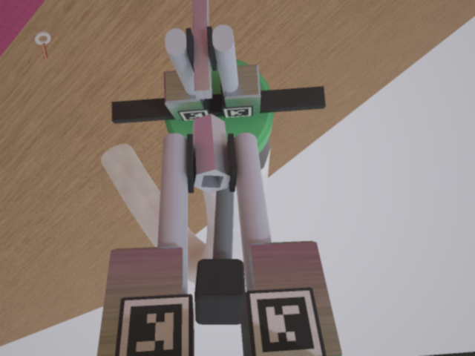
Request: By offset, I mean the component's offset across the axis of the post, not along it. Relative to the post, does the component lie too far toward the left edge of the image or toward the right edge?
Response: It lies too far toward the right edge.

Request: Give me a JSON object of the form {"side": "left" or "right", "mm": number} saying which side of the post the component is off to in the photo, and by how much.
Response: {"side": "right", "mm": 1.5}

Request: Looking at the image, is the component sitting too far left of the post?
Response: No

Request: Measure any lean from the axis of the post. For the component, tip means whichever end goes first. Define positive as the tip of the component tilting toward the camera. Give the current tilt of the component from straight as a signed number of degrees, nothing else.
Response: -19

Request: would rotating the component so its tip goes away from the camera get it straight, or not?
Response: no

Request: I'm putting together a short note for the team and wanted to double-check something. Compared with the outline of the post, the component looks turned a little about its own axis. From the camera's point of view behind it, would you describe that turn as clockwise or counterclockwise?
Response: Clockwise

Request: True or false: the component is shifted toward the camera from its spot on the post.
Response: True

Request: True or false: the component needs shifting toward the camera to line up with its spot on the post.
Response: False

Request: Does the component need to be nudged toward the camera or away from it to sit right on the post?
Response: Away from it
